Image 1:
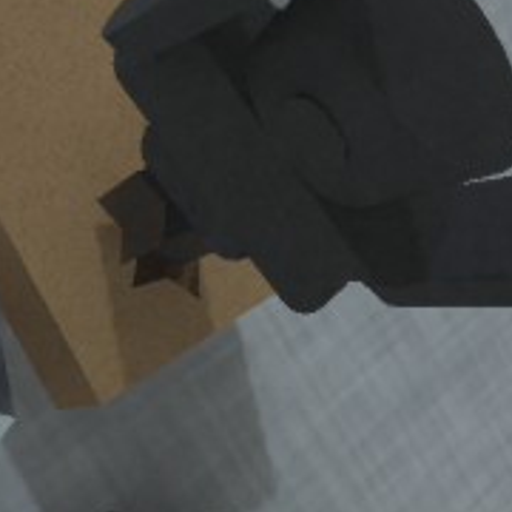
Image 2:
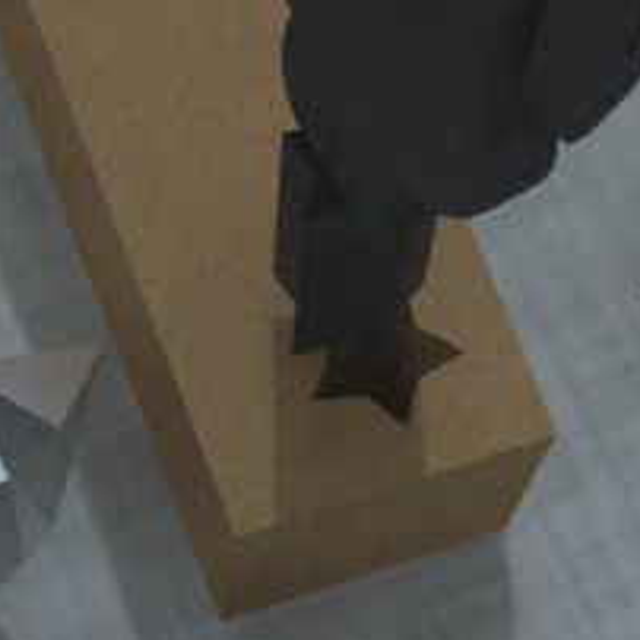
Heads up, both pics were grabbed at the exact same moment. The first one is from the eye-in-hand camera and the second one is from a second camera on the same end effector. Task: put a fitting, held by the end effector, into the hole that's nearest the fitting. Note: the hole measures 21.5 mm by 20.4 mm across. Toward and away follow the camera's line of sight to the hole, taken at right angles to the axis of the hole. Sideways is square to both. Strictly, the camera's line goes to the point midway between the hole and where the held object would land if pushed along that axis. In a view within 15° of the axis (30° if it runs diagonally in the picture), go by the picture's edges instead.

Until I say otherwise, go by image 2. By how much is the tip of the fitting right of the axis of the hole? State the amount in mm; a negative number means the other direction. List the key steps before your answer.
Tip at (344, 306), hole at (378, 352)
Gap along the axis ≈ 2.6 mm
Pushed straight in, it lands at (340, 321)
Its miss has a component of 44.2 px left
Scale that way ≈ 7.84 px/mm
Offset = 44.2 / 7.84 = 5.6 mm
=> -5.6
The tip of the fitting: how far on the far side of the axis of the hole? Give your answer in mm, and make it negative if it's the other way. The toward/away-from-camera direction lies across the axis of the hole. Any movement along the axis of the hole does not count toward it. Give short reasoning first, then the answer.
Image 2: tip at (344, 306), hole at (378, 352)
Image 1: tip at (148, 219), hole at (170, 243)
Let g be the gap along the axis, d the offset away from image 2's camera, and s the offset to the right in image 2
s ≈ -5.6 mm
In image 2 it looks 3.7 mm out along the axis: 0.63 g + 0.77 d + 0.02 s = 3.7
In image 1 it looks -5.0 mm across the axis (down is positive): -0.89 d + 0.45 s = -5.0
Solving: g = 2.6 mm, d = 2.8 mm
=> 2.8
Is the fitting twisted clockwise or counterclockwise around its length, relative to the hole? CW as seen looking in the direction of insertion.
Counterclockwise
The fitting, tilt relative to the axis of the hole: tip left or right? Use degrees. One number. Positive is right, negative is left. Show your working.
Tip at (344, 306)
30 mm back along its center line: (376, 73)
If it were straight, that would be at (399, 82)
The difference has a component of 24.6 px left
At about 9.82 px/mm, that's 24.6 / 9.82 = 2.5 mm
Its back end leans asin(2.5 / 30) = 5° that way, so its tip points right
=> 5
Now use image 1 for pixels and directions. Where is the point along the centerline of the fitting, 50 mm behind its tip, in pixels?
(285, 138)
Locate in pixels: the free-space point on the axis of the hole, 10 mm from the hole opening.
(197, 232)
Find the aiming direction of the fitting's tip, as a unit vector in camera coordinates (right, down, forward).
[-0.40, 0.12, 0.91]
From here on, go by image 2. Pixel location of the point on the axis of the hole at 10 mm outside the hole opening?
(396, 291)
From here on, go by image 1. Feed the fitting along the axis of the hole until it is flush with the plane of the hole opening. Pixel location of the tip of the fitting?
(141, 222)
